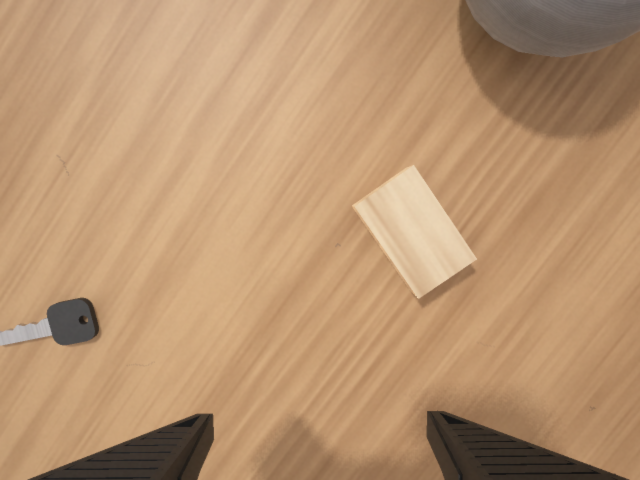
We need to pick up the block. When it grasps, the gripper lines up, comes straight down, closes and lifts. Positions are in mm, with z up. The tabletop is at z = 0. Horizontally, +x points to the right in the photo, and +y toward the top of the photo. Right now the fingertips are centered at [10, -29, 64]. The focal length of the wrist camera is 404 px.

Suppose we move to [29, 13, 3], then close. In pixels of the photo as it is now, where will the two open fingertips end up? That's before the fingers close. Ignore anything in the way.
[294, 248] and [435, 246]

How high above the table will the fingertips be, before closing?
3 mm

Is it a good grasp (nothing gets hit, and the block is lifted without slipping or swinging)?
No.
